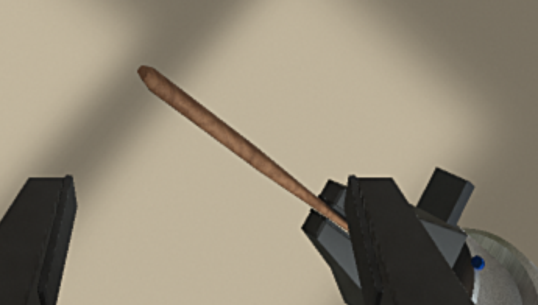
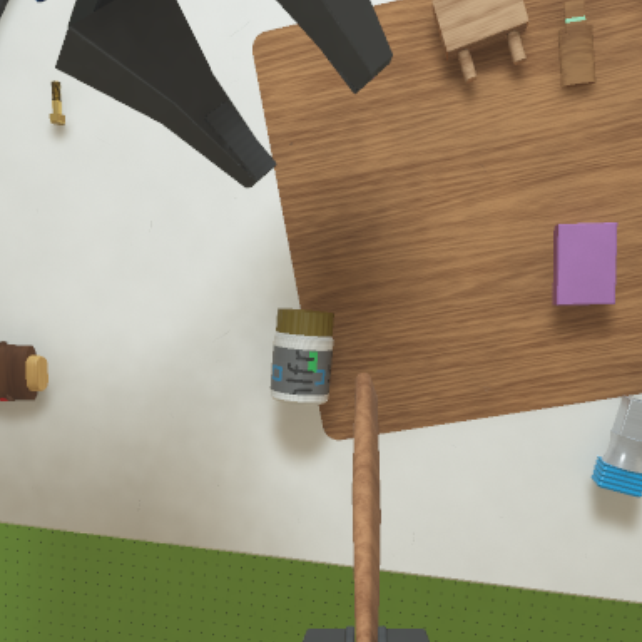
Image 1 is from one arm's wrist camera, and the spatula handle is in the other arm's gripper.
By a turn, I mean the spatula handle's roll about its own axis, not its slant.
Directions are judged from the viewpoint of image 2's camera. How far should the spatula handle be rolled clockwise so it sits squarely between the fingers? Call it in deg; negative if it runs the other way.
15
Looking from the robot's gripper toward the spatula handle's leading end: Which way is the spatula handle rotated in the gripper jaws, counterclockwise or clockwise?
Counterclockwise
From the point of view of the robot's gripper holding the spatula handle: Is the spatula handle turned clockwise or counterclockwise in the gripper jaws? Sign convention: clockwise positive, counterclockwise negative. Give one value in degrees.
-15
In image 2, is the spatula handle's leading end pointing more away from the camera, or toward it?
Away
